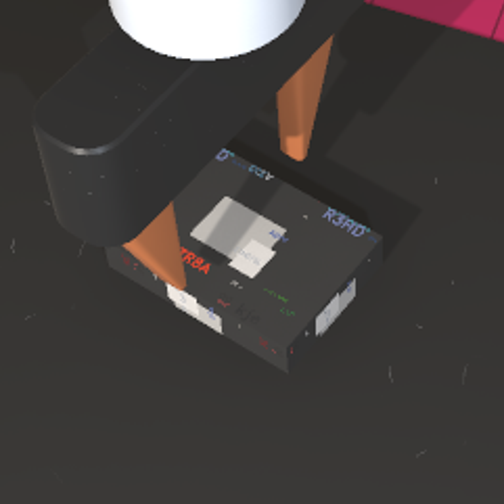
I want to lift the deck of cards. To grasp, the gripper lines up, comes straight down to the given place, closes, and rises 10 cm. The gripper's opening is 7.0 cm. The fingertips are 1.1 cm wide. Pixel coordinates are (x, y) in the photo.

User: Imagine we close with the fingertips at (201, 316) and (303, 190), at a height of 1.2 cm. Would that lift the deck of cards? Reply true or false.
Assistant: true
